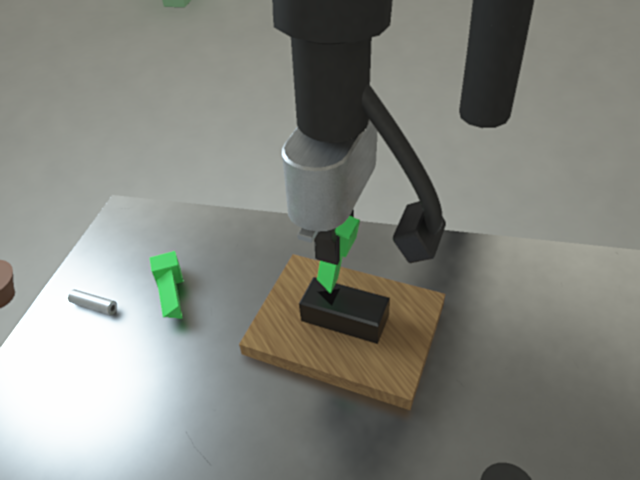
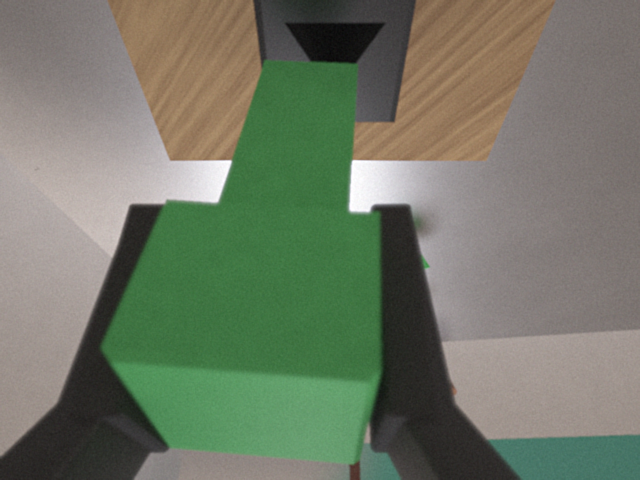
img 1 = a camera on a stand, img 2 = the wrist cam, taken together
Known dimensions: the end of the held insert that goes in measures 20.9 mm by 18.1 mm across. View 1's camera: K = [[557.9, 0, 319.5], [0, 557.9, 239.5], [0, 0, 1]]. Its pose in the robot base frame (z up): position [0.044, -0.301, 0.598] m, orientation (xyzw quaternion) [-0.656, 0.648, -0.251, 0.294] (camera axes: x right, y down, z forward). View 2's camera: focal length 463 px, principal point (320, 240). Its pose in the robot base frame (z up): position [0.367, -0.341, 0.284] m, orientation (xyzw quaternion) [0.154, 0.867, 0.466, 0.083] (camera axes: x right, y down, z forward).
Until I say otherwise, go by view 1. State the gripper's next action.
Tilt the held insert's back end 9.6 degrees left, pivoting on its tip. Shift the held insert 6.1 mm towards the camera. Then push it straight in.
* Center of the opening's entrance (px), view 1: (329, 295)
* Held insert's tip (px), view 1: (328, 283)
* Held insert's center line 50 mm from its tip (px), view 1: (335, 246)
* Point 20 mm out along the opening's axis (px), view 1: (328, 281)
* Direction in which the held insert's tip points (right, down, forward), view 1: [-0.12, 0.72, 0.68]
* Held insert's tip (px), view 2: (311, 86)
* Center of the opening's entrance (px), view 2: (334, 49)
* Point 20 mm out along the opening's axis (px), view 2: (335, 105)
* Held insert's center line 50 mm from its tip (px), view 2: (282, 248)
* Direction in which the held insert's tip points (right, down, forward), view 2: [0.08, -0.74, 0.67]
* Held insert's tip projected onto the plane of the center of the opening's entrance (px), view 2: (311, 59)
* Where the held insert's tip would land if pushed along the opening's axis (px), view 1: (329, 290)
